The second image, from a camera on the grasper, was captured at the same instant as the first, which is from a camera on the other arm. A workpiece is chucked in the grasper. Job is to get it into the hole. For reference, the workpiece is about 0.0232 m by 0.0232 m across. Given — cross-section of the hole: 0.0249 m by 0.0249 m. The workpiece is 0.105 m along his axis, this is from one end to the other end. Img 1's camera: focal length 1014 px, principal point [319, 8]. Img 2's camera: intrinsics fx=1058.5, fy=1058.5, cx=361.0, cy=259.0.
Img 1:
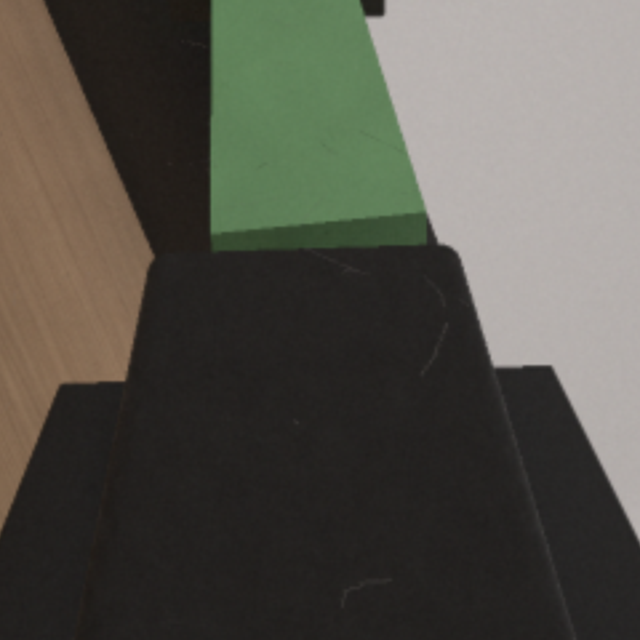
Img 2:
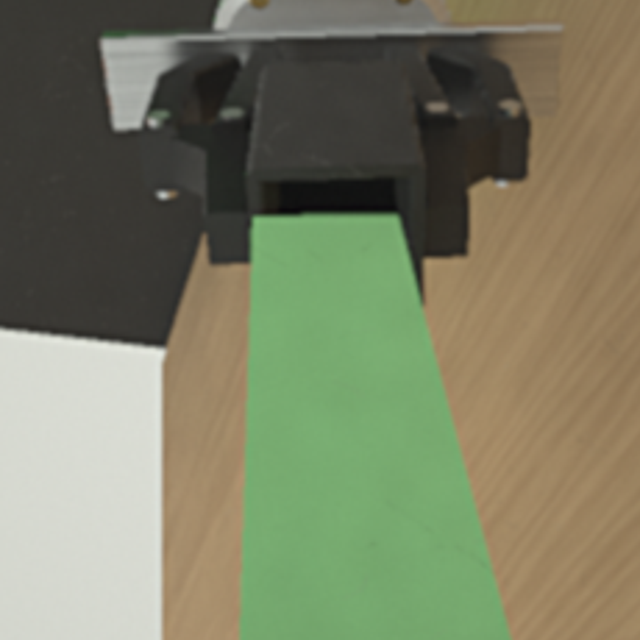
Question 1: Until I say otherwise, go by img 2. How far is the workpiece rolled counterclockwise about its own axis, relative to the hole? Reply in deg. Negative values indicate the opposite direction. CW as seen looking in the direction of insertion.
-3
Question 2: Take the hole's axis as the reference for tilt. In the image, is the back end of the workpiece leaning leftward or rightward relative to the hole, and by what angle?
Rightward, 3°
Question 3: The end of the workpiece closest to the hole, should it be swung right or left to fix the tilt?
It should be swung right.
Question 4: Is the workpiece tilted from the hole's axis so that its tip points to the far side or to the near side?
Far side
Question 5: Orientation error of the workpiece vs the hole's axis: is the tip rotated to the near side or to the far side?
Far side
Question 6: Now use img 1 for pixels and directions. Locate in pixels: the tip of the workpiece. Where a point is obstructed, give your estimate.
[325, 307]
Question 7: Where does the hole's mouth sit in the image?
[307, 377]
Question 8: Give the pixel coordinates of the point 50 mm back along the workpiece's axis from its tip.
[293, 90]
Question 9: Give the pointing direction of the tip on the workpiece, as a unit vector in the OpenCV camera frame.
[0.09, 0.41, -0.91]
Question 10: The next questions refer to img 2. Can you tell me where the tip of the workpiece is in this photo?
[324, 280]
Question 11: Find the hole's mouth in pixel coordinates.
[338, 244]
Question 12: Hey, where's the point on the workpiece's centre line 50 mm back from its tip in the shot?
[344, 468]
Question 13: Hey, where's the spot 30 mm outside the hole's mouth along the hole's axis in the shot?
[340, 344]
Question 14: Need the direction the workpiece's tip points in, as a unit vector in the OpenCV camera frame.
[-0.08, -0.44, 0.89]
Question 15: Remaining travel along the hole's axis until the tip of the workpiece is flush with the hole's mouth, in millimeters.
11.4 mm
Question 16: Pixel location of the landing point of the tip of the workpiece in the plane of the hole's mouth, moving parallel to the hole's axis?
[324, 245]
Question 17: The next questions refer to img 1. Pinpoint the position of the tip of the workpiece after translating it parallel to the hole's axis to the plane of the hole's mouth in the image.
[330, 377]
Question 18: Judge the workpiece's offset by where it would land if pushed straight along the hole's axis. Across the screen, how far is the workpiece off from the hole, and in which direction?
2.3 mm to the right
